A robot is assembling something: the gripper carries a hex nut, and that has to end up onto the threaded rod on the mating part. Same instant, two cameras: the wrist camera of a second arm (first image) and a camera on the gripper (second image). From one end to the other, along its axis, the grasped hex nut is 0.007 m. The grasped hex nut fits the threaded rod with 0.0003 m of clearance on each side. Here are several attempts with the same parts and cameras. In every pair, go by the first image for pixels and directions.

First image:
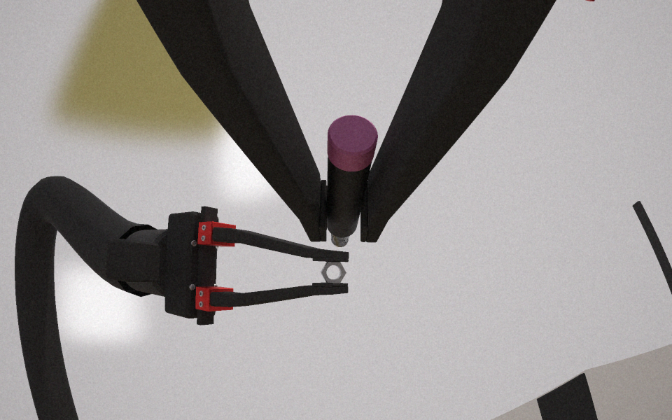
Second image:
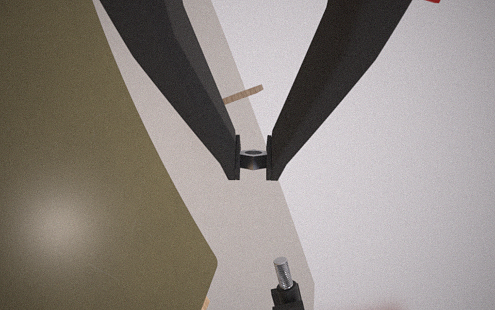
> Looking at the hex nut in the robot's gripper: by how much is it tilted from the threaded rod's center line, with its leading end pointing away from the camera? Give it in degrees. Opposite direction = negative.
-14.6
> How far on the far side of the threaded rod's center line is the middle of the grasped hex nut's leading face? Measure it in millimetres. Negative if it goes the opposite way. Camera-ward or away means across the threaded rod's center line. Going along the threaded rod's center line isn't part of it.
-1.2
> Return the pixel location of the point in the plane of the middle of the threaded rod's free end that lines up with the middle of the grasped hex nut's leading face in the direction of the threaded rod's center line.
[337, 241]
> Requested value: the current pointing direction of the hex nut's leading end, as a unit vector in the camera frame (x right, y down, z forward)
[0.12, -0.15, -0.98]
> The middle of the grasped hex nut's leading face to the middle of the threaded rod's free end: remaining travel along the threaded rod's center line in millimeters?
55.2 mm

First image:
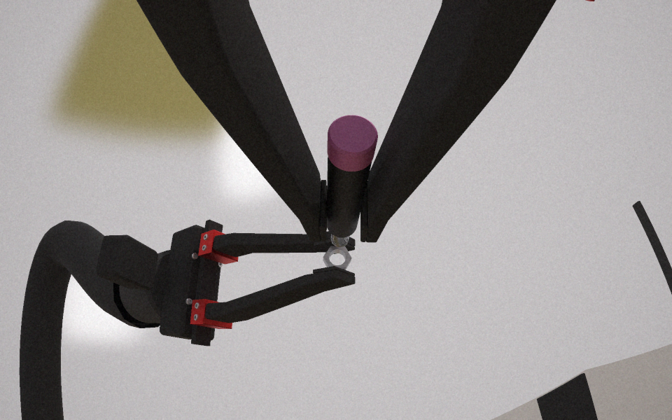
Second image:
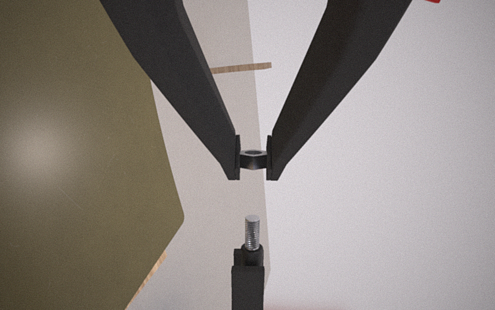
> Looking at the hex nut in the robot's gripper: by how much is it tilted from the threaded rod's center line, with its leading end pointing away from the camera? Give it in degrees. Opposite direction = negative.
0.0
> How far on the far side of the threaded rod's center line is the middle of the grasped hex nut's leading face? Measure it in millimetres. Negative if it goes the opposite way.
0.0
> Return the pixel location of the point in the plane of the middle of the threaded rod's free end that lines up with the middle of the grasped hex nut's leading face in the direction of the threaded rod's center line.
[339, 239]
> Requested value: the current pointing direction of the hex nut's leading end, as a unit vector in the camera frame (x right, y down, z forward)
[0.04, -0.41, -0.91]
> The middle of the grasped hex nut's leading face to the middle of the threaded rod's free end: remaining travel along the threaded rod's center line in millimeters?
27.9 mm

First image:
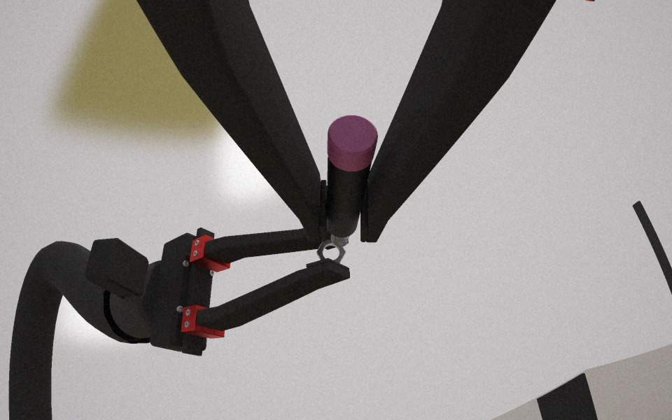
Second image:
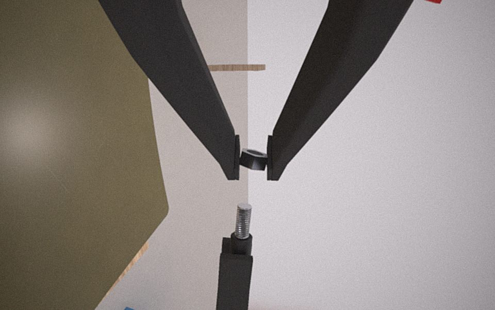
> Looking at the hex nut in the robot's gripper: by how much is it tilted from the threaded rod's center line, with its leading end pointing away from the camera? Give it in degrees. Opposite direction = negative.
-8.9
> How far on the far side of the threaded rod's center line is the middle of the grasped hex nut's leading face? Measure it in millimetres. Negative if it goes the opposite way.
1.0
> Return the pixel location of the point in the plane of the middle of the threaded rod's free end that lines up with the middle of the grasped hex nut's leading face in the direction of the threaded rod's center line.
[332, 236]
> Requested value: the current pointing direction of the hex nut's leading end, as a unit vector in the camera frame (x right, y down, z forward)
[0.03, -0.26, -0.96]
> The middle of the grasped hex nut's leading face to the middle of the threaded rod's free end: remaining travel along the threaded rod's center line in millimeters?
22.8 mm
